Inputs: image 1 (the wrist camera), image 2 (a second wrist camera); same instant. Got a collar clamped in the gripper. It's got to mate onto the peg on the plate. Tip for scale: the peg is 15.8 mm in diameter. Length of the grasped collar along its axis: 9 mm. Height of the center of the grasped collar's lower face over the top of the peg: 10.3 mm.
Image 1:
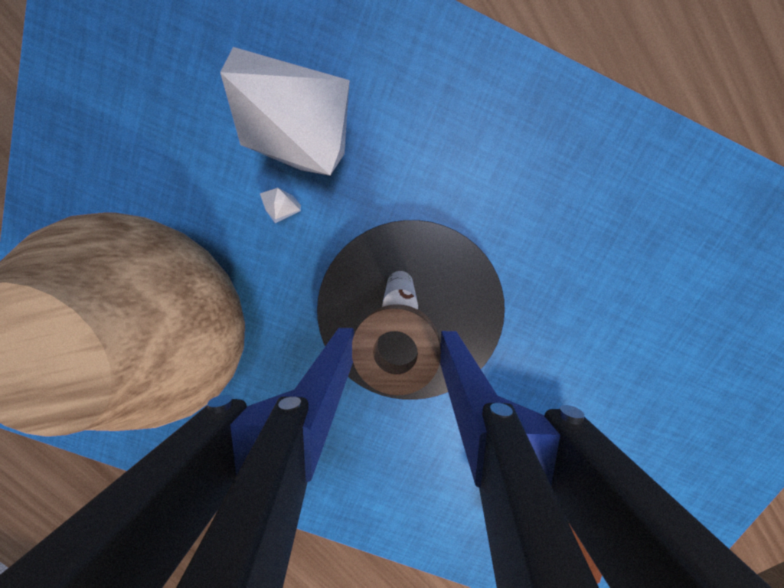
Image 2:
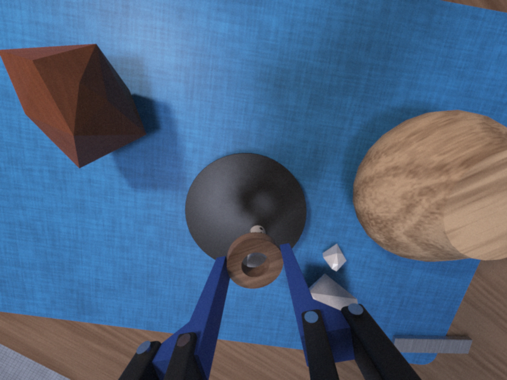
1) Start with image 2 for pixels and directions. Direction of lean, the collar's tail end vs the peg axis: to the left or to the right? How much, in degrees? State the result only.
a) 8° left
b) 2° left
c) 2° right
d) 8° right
d
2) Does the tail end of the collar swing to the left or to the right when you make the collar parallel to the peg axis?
Left
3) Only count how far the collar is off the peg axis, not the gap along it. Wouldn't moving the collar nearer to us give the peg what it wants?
No
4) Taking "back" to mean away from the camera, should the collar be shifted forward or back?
back
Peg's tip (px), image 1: (400, 306)
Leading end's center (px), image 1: (398, 345)
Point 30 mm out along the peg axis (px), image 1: (400, 330)
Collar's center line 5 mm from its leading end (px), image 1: (396, 349)
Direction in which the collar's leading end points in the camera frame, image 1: [0.13, -0.15, 0.98]
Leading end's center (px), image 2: (253, 255)
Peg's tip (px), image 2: (257, 264)
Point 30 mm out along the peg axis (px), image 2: (257, 296)
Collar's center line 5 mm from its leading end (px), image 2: (254, 260)
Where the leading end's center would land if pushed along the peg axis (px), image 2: (254, 247)
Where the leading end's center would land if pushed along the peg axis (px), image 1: (398, 335)
